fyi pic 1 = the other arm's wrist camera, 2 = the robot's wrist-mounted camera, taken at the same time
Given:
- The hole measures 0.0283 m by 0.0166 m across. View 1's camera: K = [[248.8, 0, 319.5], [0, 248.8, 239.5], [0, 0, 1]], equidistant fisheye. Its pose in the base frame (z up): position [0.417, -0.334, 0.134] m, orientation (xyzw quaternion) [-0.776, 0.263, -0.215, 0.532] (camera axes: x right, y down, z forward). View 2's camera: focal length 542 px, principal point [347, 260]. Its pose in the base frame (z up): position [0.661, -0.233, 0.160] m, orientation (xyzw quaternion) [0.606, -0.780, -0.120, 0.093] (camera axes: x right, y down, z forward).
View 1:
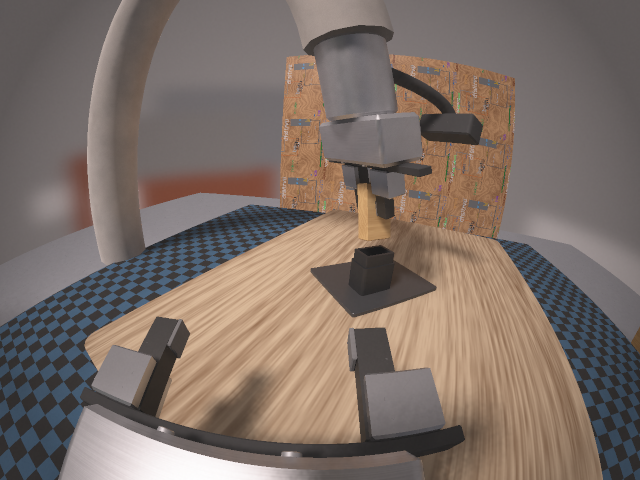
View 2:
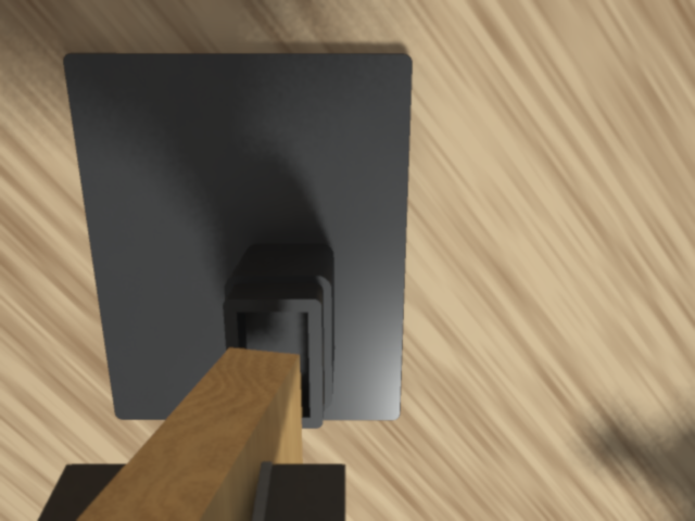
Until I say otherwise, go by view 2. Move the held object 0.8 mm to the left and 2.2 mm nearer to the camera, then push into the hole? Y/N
No. Swing the held object's rear end 11° to the right and 4° nearer to the camera, pivoting on its tip. Then make that move, and push it straight in.
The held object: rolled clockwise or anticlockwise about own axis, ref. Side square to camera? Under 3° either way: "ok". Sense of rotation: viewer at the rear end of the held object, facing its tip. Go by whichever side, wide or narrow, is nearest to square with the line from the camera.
Anticlockwise
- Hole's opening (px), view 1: [374, 250]
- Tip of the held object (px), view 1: [374, 238]
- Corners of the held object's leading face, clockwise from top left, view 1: [359, 239], [380, 236], [389, 238], [368, 241]
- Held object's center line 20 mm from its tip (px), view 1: [374, 217]
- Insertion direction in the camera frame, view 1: [-0.05, 0.94, 0.34]
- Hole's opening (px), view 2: [274, 366]
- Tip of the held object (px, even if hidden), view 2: [268, 405]
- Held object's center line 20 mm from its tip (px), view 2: [231, 465]
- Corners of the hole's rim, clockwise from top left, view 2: [236, 311], [308, 311], [310, 417], [243, 417]
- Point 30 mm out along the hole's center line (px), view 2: [254, 445]
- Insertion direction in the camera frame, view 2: [0.00, -0.30, 0.95]
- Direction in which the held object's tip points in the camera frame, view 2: [0.20, -0.30, 0.93]
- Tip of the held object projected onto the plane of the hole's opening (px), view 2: [275, 375]
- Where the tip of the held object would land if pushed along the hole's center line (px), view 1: [373, 251]
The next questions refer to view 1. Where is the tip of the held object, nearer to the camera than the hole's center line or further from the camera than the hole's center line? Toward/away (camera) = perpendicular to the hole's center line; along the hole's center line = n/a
Nearer
